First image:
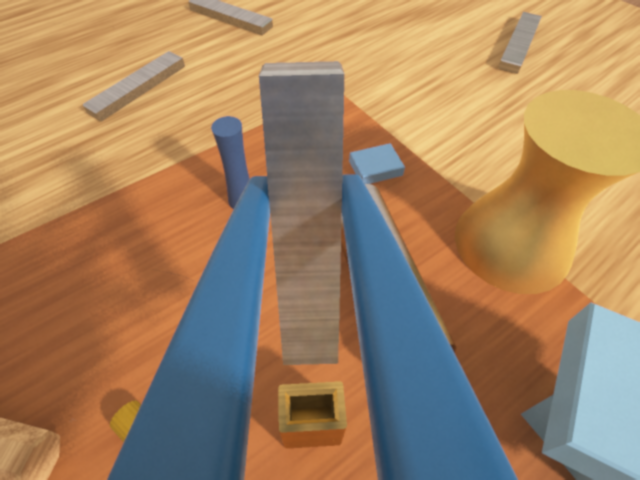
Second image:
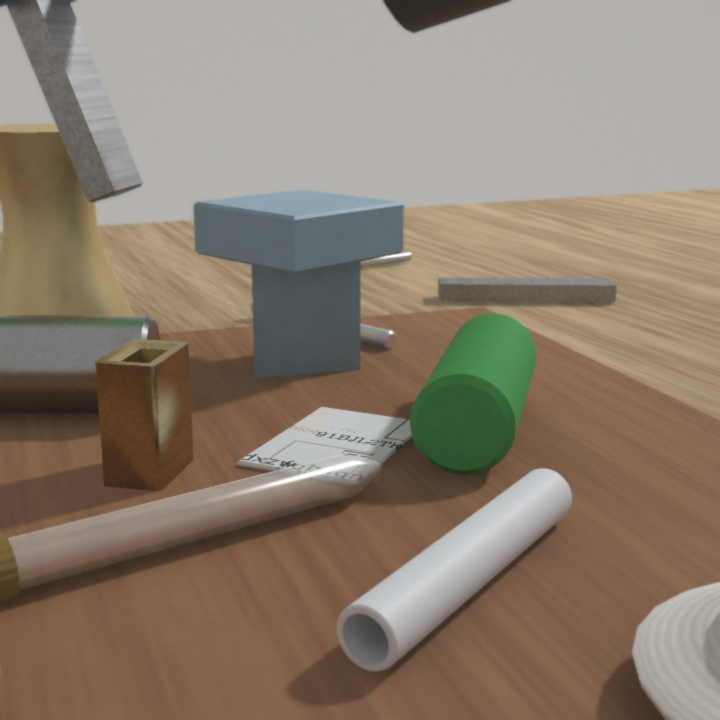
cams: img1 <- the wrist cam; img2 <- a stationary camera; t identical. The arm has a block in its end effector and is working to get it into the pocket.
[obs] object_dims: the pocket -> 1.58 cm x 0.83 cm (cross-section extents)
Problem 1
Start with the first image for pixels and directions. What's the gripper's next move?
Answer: Tilt the block's back end 21 degrees down in the image, pivoting on its tip. Shift the block 0.0044 m down in the image. Then slide it straight in.
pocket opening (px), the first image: (311, 406)
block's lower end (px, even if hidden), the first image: (310, 355)
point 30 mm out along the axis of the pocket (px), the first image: (311, 380)
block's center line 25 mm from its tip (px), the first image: (308, 287)
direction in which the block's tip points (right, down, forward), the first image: [0.02, 0.84, 0.55]
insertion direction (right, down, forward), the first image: [0.00, 0.59, 0.81]
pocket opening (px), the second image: (143, 352)
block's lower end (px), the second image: (117, 194)
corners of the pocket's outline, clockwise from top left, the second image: (114, 359), (140, 343), (170, 345), (145, 361)
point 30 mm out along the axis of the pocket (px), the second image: (136, 233)
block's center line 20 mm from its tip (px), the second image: (84, 114)
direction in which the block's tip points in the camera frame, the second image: [0.34, 0.92, 0.19]
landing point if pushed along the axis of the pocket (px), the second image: (126, 351)
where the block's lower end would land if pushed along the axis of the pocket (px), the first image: (310, 393)
